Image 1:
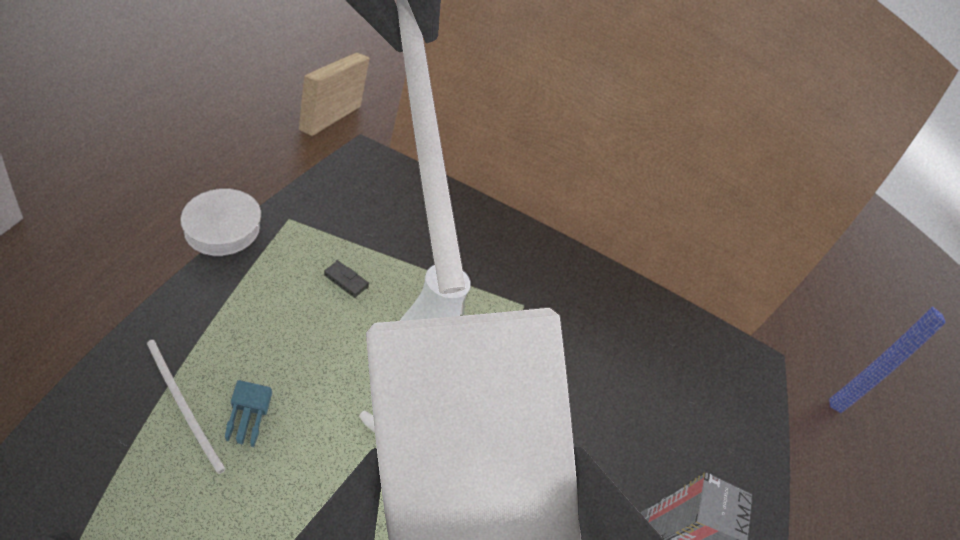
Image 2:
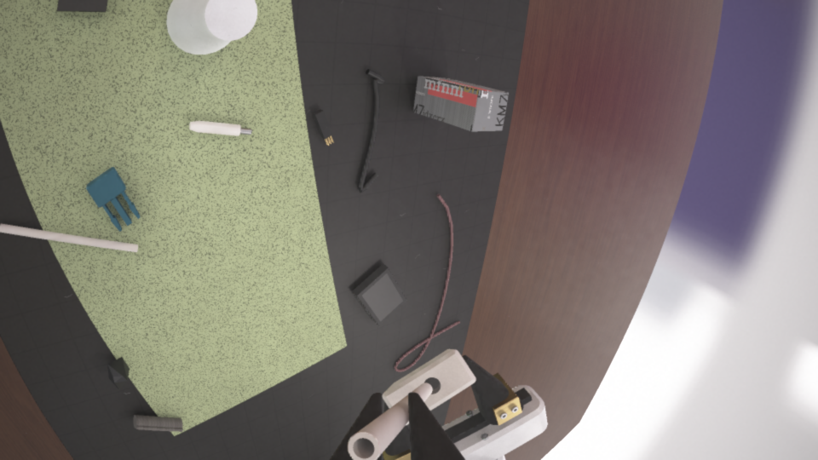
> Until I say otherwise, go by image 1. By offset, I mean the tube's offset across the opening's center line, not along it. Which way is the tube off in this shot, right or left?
It's off to the left.
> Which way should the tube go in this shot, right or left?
It should go right.
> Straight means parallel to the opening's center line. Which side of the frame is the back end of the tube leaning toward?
Left
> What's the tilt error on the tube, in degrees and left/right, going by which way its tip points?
4° right
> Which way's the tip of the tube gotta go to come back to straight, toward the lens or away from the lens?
Away
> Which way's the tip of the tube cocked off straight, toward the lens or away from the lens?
Toward
